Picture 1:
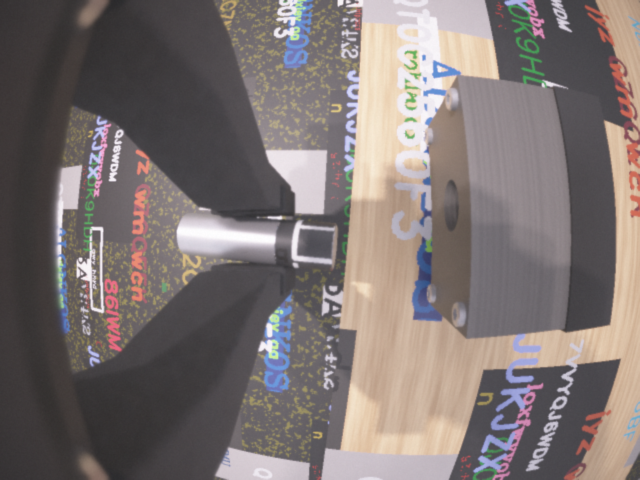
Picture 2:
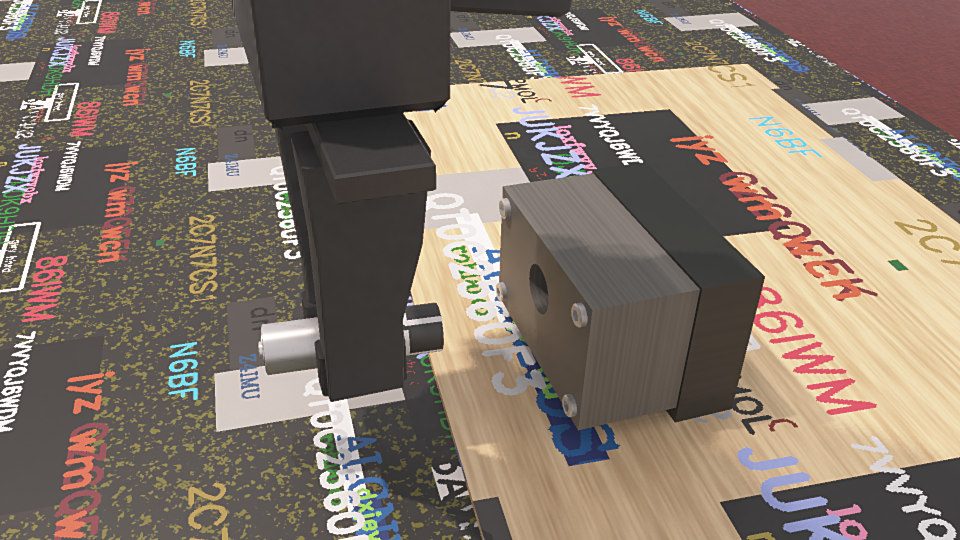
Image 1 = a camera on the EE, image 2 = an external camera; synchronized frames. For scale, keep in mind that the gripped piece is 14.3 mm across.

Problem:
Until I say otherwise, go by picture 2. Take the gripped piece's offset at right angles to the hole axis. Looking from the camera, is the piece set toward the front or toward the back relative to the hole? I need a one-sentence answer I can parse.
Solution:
It is set toward the front.

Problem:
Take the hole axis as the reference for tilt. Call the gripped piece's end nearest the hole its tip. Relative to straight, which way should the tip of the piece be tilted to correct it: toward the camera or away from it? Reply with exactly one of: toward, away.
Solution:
away

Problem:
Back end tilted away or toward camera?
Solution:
away

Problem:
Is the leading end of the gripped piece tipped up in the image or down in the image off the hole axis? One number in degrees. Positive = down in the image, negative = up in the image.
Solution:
3

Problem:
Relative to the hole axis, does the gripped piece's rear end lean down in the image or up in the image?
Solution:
Up

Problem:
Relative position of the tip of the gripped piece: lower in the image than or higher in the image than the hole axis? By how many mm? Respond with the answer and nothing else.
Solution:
Lower, 5.7 mm

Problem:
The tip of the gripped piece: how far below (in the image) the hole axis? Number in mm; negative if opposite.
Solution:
5.7
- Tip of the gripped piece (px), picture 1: [334, 247]
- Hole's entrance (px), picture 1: [450, 205]
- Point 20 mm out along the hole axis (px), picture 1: [388, 205]
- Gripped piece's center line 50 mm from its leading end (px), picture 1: [187, 233]
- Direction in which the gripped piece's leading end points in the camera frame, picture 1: [0.99, 0.09, -0.13]
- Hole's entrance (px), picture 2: [538, 289]
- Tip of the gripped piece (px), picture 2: [439, 326]
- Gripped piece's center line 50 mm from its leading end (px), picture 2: [263, 349]
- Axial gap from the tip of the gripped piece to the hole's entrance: 36.3 mm
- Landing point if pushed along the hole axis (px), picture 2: [554, 304]
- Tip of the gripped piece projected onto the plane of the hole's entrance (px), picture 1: [454, 247]

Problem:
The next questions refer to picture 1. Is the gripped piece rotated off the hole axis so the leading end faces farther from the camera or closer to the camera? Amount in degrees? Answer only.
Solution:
0 degrees
